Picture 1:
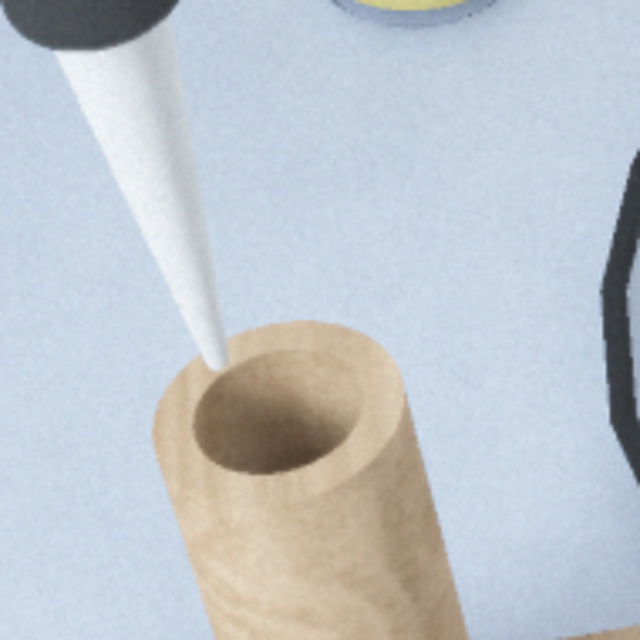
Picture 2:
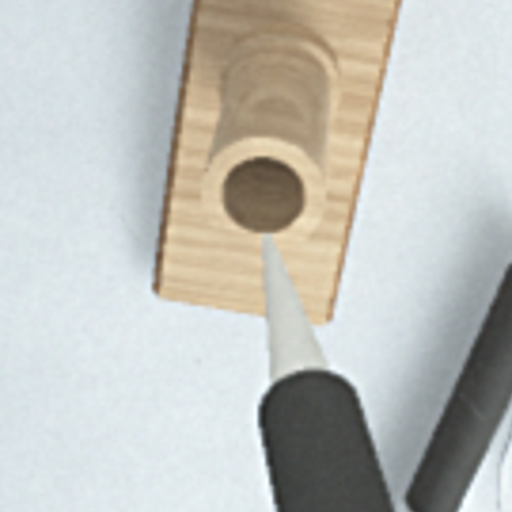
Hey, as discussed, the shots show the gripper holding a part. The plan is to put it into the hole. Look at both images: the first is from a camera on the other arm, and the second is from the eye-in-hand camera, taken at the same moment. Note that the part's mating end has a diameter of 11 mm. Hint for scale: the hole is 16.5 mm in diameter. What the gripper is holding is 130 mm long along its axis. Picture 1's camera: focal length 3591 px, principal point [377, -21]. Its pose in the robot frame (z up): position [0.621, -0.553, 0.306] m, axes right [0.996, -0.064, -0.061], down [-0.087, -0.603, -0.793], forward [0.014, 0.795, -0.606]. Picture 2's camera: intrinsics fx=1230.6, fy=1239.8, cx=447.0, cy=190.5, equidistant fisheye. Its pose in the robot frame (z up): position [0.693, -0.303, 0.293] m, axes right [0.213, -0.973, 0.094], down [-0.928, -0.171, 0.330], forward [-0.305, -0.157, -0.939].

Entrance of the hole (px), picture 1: [277, 411]
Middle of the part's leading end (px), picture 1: [218, 360]
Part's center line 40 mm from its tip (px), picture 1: [129, 84]
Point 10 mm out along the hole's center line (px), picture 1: [255, 335]
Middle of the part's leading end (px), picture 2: [267, 238]
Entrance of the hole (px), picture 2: [263, 196]
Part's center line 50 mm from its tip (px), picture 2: [305, 397]
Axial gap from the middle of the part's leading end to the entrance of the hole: 9.6 mm
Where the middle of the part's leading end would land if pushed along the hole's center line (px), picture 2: [270, 214]
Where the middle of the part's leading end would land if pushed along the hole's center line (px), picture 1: [239, 432]

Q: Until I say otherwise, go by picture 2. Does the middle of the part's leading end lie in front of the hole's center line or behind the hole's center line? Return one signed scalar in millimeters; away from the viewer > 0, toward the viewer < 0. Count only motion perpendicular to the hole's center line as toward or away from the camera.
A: 3.8

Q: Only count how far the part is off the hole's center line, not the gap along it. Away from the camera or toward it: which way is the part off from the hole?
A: away

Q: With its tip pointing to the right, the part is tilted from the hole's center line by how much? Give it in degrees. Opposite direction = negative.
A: -10

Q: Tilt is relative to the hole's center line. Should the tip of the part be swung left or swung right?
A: It should be swung right.

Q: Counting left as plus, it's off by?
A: -1.8 mm

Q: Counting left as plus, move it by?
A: 1.8 mm
